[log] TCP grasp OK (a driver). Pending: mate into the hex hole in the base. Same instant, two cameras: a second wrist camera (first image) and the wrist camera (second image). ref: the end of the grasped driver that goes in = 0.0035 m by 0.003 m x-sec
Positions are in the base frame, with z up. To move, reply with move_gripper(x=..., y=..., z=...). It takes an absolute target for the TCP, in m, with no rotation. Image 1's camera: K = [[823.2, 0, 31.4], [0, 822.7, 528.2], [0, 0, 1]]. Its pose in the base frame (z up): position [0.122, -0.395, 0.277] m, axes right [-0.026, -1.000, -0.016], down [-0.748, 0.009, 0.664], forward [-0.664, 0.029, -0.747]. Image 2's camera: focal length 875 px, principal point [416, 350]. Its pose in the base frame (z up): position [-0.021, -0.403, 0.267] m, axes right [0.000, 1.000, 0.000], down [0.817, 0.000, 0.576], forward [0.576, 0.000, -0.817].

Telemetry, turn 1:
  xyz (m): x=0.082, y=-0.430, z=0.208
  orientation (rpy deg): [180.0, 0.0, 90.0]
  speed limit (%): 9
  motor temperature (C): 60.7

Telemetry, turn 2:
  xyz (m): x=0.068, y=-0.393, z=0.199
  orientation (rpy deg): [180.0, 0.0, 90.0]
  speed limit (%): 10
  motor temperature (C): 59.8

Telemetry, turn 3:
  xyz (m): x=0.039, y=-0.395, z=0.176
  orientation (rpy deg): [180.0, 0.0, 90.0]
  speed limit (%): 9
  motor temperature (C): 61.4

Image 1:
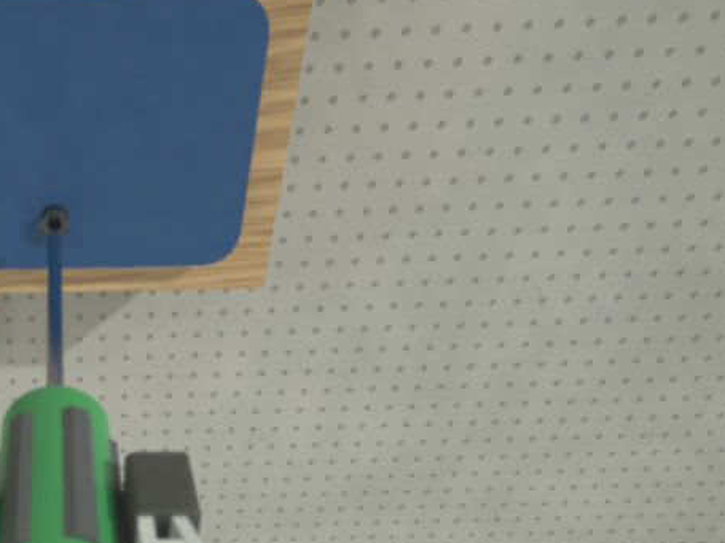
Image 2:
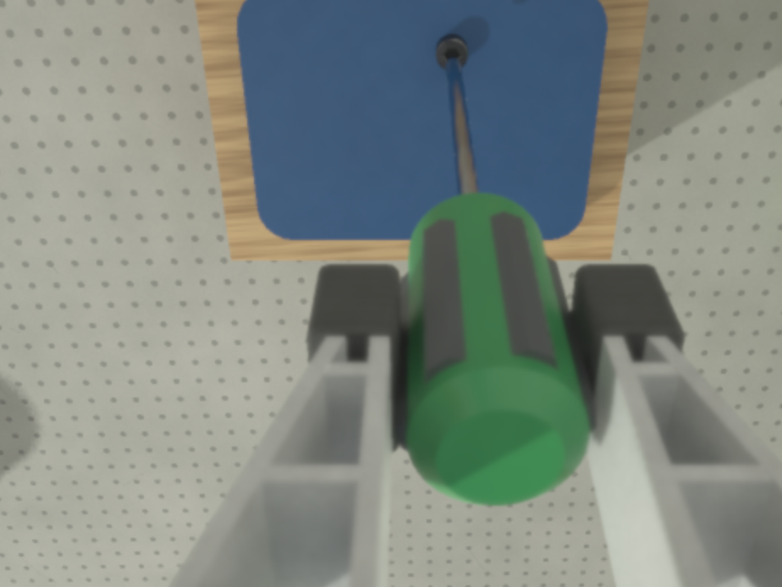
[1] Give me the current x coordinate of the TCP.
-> 0.039
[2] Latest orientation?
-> [180.0, 0.0, 90.0]
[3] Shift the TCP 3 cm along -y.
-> move_gripper(x=0.039, y=-0.425, z=0.176)
